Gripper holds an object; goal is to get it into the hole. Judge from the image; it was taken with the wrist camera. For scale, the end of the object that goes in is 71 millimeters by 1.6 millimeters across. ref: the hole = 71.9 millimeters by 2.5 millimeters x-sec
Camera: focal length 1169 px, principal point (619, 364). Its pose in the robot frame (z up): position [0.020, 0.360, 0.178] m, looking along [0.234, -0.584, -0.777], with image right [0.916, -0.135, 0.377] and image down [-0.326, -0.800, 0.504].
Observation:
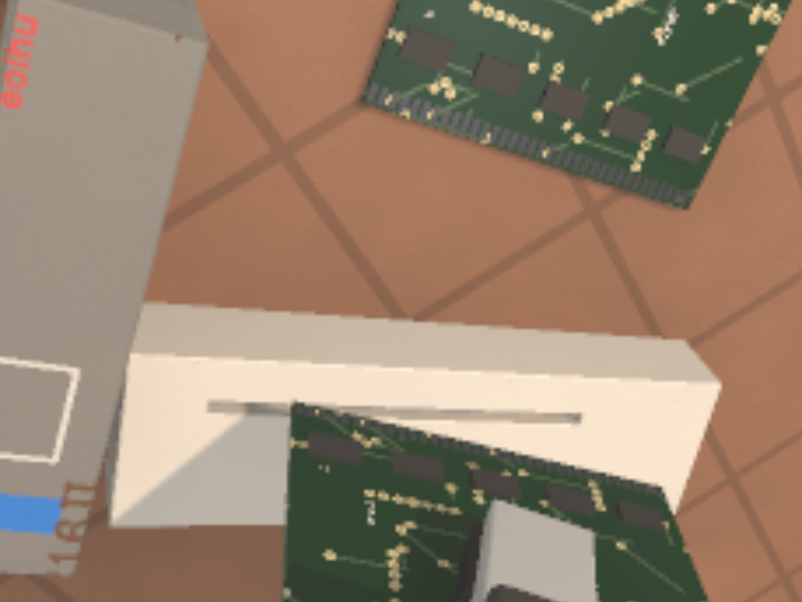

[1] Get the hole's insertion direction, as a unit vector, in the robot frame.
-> [0.00, 0.00, -1.00]
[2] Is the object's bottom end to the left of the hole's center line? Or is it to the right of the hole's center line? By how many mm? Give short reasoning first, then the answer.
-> Leading end at (487, 449), hole at (408, 414)
Gap along the axis ≈ 14.6 mm
Pushed straight in, it lands at (465, 406)
Its miss has a component of 54.8 px to the right
Scale that way ≈ 5.33 px/mm
Offset = 54.8 / 5.33 = 10.3 mm
Answer: Right, 10.3 mm
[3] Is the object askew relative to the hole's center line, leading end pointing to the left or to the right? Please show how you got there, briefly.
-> Leading end at (487, 449)
10 mm back along its center line: (493, 481)
If it were straight, that would be at (503, 481)
The difference has a component of 9.0 px to the left
At about 5.77 px/mm, that's 9.0 / 5.77 = 1.6 mm
Its tail end leans asin(1.6 / 10) = 9° that way, so its leading end points to the right
Answer: Right
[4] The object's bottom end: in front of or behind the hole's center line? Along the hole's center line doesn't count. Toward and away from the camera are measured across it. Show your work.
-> Leading end at (487, 449), hole at (408, 414)
Gap along the axis ≈ 14.6 mm
Pushed straight in, it lands at (465, 406)
Its miss has a component of 16.9 px away from the viewer
Scale that way ≈ 4.24 px/mm
Offset = 16.9 / 4.24 = 4.0 mm
Answer: Behind
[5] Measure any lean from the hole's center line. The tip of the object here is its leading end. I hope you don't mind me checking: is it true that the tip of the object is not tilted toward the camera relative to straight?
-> Yes
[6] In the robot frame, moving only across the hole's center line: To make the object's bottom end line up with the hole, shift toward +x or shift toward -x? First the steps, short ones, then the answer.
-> Move to the right ≈ -10.3 mm, along [0.99, 0.13, 0.00]
Move away from the viewer ≈ -4.0 mm, along [0.13, -0.99, 0.00]
x: -10.3 × 0.99 + -4.0 × 0.13 = -10.7 mm
Answer: -x
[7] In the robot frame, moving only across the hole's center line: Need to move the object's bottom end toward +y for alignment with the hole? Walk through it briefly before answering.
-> Move to the right ≈ -10.3 mm, along [0.99, 0.13, 0.00]
Move away from the viewer ≈ -4.0 mm, along [0.13, -0.99, 0.00]
y: -10.3 × 0.13 + -4.0 × -0.99 = 2.6 mm
Answer: Yes
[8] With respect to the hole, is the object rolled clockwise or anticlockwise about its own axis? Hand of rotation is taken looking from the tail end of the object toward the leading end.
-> Clockwise
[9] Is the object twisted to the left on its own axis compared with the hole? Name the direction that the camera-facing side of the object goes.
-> No
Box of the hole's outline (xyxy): [210, 402, 579, 425]
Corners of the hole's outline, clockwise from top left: (212, 402), (579, 414), (576, 425), (210, 414)
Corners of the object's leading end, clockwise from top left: (301, 401), (655, 484), (651, 491), (299, 409)
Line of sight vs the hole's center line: 36 deg
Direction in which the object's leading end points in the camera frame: [-0.21, -0.50, 0.84]
